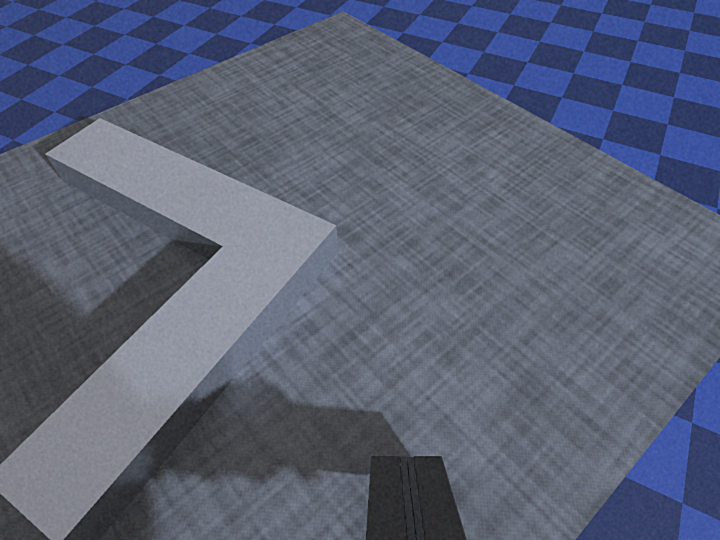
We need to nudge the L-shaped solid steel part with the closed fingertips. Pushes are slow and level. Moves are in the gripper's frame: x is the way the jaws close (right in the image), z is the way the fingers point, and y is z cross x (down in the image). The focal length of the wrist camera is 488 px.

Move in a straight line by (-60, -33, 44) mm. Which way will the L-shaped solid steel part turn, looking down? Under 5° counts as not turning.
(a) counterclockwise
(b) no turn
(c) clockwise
b

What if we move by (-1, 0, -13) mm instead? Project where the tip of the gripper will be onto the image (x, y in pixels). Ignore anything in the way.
(407, 507)

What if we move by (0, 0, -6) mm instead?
(408, 487)

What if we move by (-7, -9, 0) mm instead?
(380, 444)
